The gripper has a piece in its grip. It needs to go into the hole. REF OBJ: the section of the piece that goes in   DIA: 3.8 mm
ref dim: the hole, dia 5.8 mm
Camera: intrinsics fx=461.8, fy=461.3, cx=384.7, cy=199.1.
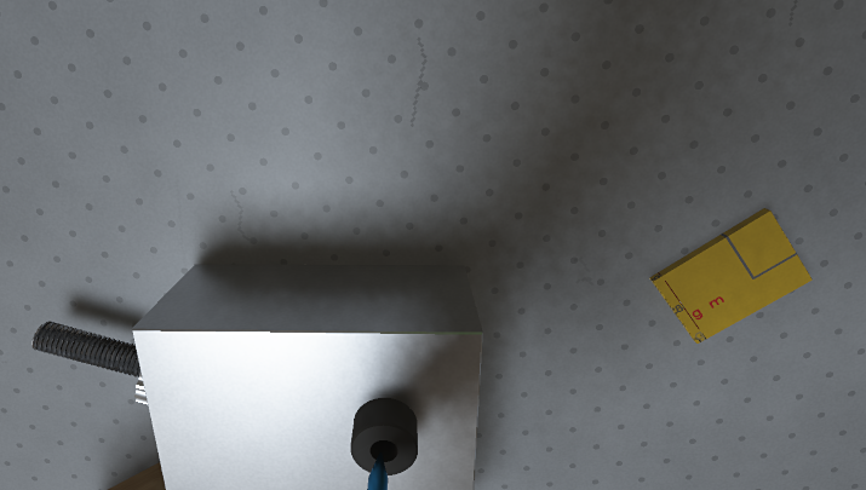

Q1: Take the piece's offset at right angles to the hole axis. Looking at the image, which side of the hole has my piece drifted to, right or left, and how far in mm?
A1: Left, 0.7 mm
